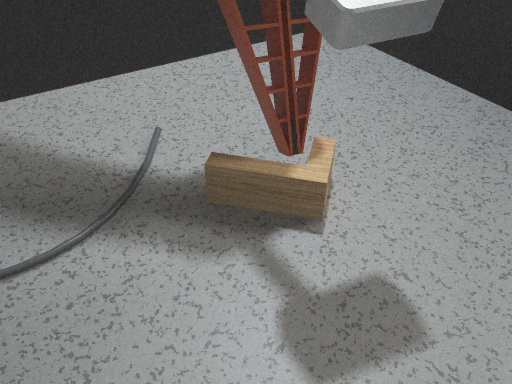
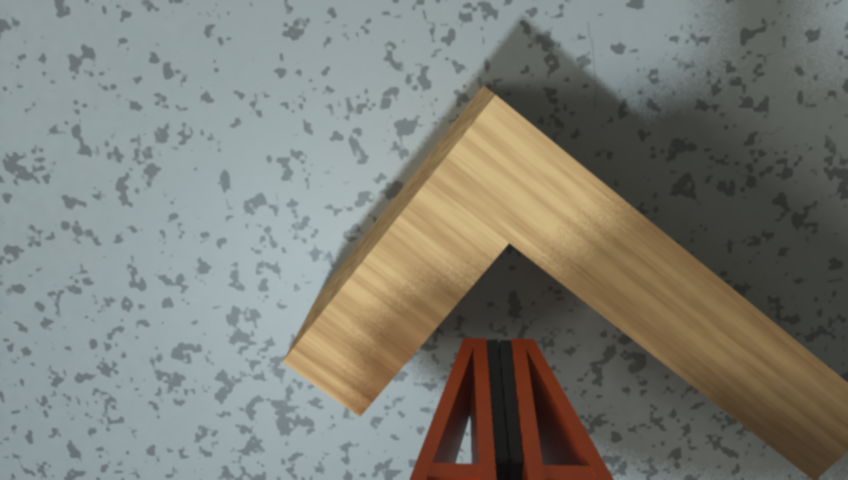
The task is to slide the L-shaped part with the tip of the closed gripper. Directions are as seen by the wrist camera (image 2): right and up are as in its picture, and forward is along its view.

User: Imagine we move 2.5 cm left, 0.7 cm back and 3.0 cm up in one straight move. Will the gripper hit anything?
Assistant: Yes.

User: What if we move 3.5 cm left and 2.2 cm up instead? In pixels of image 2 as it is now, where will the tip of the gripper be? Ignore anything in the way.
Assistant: [303, 252]

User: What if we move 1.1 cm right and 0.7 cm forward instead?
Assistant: [549, 365]
